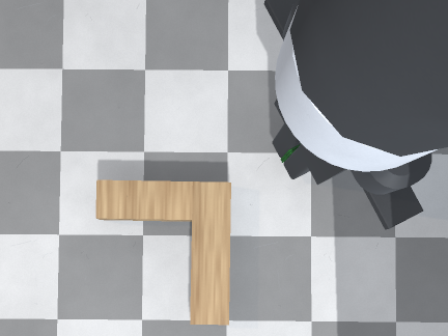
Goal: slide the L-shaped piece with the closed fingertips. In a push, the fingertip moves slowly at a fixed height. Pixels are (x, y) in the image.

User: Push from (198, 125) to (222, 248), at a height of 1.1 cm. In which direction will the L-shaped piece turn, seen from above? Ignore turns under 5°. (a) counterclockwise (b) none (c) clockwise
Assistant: c
